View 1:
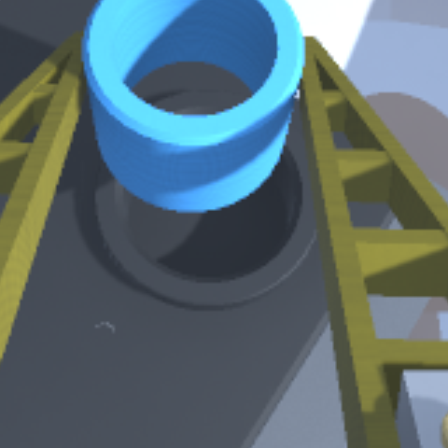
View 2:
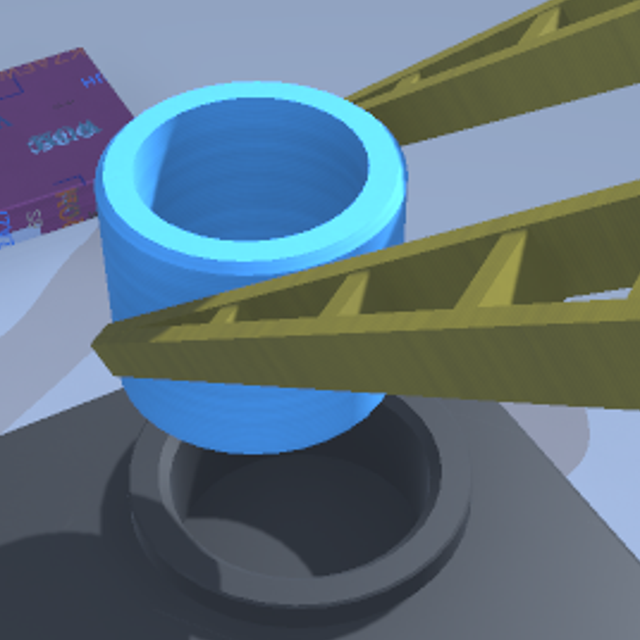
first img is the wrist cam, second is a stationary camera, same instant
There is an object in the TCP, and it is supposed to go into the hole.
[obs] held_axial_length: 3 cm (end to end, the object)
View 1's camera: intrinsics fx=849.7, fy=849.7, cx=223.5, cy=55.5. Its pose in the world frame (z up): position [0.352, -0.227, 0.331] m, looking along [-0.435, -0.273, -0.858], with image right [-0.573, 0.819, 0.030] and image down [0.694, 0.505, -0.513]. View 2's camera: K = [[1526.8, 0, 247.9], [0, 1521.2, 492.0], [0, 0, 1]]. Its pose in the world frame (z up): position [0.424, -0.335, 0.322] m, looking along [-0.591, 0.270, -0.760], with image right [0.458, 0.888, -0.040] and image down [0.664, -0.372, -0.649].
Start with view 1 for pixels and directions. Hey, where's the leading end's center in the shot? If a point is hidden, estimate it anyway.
(191, 122)
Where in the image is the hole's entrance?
(209, 189)
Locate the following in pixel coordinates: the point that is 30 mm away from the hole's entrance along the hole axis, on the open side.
(211, 130)
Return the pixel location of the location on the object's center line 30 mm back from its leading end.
(194, 42)
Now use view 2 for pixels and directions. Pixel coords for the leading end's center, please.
(257, 352)
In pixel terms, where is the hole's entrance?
(299, 467)
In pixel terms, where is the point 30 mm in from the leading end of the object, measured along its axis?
(250, 168)
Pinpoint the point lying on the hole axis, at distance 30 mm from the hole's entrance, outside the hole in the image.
(295, 318)
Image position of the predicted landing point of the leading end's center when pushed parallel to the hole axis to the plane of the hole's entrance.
(263, 477)
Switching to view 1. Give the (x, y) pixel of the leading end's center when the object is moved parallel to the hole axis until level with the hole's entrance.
(191, 173)
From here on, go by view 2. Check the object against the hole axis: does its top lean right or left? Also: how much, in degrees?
0°
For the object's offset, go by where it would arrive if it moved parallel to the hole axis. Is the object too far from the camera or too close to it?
Too close to the camera, by 1.6 mm.
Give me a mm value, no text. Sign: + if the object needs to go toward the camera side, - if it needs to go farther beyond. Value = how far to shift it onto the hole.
-1.6
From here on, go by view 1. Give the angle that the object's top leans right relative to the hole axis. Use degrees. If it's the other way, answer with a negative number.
1
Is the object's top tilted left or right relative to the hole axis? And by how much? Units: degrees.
right, 1°
